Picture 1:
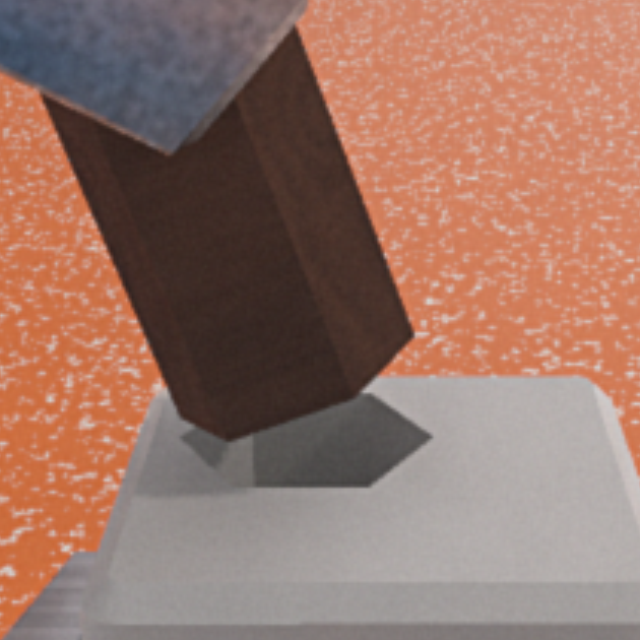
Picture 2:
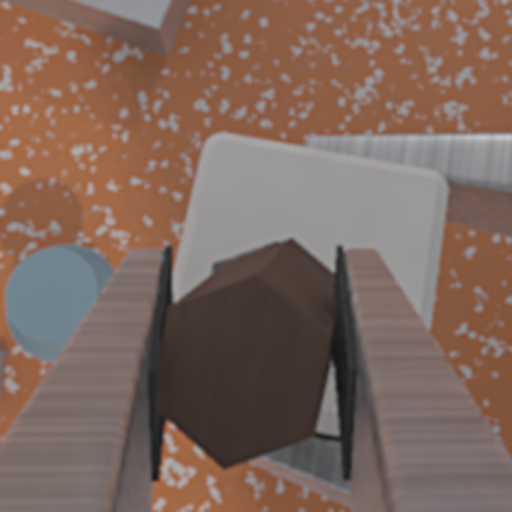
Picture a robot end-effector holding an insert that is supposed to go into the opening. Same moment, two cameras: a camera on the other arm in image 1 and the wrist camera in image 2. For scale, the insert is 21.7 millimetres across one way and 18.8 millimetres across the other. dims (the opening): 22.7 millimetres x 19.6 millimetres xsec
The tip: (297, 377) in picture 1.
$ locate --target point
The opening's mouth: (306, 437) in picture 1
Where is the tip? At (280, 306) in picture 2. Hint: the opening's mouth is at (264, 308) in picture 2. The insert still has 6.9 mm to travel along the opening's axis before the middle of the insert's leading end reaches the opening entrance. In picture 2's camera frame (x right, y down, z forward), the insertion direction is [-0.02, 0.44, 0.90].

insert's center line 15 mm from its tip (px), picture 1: (232, 220)
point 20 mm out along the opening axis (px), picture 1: (303, 222)
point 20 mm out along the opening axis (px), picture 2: (261, 280)
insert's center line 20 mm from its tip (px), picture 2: (267, 327)
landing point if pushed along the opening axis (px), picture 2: (281, 315)
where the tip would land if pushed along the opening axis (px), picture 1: (298, 451)

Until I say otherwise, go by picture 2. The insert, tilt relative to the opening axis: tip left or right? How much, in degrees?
5° right

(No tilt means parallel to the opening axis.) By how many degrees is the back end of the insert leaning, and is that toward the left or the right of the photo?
5°, toward the left.

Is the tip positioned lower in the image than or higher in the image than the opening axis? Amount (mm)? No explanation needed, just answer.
1.1 mm lower

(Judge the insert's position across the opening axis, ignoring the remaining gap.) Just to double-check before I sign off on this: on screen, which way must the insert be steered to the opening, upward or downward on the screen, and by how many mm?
Upward, 1.1 mm

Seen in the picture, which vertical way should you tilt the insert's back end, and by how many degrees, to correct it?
Up, 20°

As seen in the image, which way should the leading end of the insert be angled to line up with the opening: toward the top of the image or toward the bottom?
bottom
